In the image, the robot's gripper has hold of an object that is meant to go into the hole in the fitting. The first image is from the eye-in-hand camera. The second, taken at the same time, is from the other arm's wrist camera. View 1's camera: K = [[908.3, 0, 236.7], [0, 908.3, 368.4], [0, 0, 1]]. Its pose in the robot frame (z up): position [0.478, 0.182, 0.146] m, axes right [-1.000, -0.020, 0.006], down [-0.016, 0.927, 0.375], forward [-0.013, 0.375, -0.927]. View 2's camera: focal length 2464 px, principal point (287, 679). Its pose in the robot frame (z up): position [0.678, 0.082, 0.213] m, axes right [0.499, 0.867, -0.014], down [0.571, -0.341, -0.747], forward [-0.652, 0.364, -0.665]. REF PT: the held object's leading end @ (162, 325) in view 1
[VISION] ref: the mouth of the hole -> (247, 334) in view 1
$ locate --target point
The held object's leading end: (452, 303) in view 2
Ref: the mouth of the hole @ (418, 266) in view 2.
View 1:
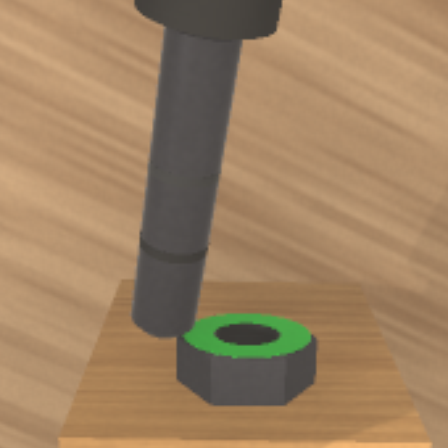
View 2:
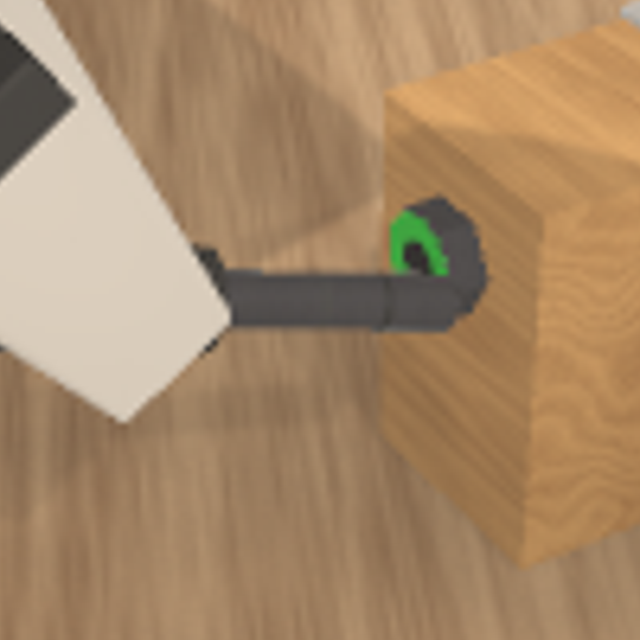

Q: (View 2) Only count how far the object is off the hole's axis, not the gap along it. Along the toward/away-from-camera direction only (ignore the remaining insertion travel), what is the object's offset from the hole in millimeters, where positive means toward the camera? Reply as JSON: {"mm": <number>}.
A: {"mm": 7}
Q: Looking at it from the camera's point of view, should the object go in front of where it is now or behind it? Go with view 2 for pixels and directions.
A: behind
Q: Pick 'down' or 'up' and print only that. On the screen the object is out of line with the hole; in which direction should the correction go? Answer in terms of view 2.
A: up
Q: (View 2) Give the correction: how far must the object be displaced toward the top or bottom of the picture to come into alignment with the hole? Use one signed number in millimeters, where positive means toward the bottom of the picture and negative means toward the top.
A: -5 mm
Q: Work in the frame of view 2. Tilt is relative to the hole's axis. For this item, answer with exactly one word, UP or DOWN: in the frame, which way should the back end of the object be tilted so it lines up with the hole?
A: DOWN
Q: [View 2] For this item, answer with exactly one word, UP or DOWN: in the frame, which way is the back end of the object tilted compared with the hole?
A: UP
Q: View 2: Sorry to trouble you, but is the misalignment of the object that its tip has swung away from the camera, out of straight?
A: Yes
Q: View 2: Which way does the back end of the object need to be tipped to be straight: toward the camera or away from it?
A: The back end needs to be tipped away from the camera.
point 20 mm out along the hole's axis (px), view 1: (252, 126)
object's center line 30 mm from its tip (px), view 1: (206, 14)
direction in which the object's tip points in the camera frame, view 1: [-0.16, 0.79, 0.59]
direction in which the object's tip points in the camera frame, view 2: [0.90, -0.05, 0.42]
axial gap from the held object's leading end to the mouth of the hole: 1 mm
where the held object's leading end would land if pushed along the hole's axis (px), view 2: (459, 301)
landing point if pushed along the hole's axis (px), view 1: (162, 333)
